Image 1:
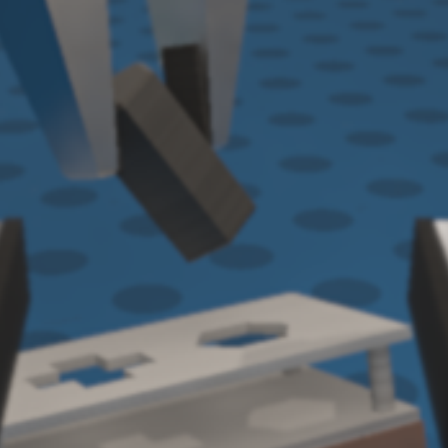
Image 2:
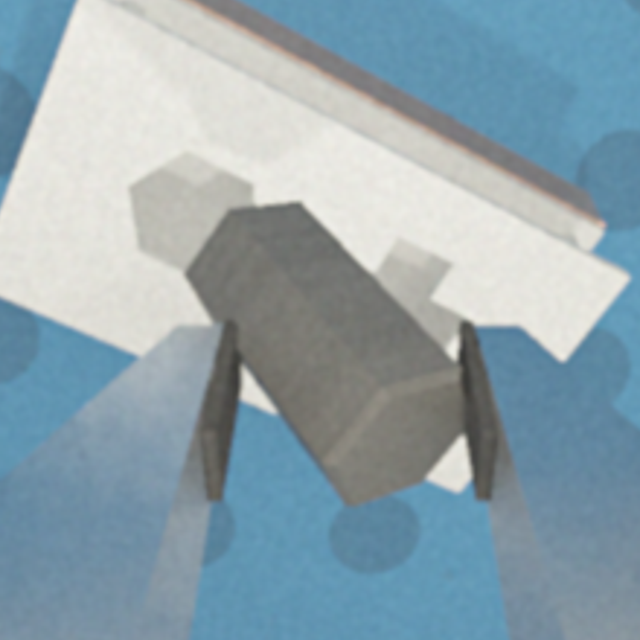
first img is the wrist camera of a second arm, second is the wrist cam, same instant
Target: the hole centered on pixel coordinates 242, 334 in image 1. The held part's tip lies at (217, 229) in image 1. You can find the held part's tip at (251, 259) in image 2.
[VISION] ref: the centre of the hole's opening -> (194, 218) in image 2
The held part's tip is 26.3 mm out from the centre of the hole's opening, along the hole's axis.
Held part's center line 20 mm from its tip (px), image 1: (161, 159)
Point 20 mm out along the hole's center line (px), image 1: (231, 247)
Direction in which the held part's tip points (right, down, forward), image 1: [0.56, 0.71, 0.43]
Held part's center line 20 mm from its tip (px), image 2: (325, 347)
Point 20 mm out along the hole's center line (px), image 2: (175, 275)
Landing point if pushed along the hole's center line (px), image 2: (266, 184)
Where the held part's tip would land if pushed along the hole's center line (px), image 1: (232, 350)

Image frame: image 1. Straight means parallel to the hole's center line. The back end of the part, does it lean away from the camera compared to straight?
No

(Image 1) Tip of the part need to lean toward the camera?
Yes

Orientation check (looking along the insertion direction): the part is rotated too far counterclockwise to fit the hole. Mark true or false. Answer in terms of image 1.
True

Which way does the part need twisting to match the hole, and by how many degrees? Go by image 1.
Clockwise, 18°

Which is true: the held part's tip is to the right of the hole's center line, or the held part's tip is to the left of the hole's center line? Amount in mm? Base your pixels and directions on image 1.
2.7 mm left

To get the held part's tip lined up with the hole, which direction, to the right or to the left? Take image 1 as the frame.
Right

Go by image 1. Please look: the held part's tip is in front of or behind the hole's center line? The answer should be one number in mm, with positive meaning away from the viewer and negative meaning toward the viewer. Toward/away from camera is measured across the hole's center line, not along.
-13.1

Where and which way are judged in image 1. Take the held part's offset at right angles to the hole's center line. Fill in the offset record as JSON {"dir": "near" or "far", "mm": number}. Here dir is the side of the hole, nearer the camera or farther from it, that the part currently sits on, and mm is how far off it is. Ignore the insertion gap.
{"dir": "near", "mm": 13.1}

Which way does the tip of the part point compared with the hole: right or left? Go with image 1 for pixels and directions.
Right

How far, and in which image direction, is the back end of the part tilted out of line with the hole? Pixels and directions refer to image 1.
28° to the left
